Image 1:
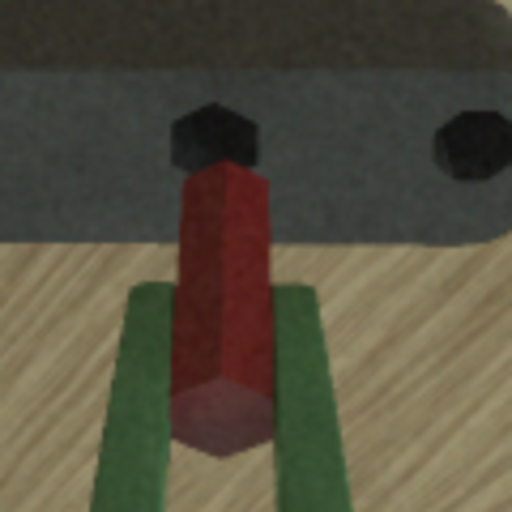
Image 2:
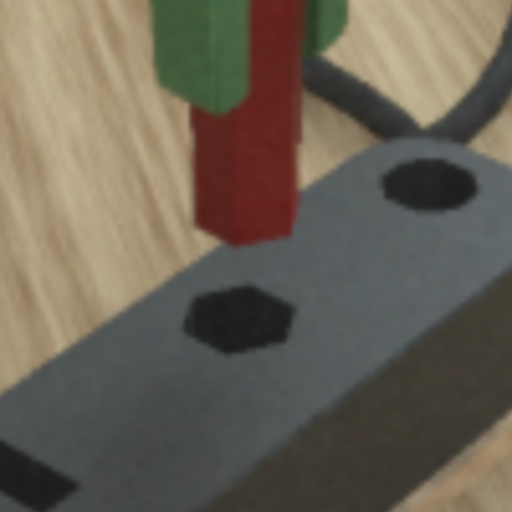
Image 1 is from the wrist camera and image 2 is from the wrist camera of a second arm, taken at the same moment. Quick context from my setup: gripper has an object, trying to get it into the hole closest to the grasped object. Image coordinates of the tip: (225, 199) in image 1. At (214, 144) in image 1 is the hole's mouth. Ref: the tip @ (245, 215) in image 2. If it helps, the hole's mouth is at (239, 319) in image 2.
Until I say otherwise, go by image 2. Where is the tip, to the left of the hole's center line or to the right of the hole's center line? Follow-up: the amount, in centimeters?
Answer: 0.09 cm right

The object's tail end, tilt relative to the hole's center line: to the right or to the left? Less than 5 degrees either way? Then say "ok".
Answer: ok

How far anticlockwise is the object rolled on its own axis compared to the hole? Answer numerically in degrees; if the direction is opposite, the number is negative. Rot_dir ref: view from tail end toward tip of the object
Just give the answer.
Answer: 0

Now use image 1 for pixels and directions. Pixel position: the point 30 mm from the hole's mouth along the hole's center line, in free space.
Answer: (211, 270)

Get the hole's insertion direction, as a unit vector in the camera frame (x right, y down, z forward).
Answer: [0.01, -0.58, 0.81]

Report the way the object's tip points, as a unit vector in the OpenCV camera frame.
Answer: [0.02, -0.60, 0.80]

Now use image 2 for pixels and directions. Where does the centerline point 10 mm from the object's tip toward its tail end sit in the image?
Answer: (246, 147)

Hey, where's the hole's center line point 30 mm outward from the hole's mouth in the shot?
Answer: (237, 115)

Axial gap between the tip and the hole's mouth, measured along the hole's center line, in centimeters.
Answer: 1.46 cm

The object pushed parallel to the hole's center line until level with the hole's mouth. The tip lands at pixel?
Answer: (246, 311)

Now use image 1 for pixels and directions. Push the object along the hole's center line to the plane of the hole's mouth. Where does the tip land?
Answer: (226, 142)

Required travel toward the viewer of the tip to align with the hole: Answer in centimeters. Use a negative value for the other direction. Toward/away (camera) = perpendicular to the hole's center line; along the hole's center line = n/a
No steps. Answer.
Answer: -0.04

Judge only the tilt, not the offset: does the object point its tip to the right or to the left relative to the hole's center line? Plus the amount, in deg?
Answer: 1 degree right
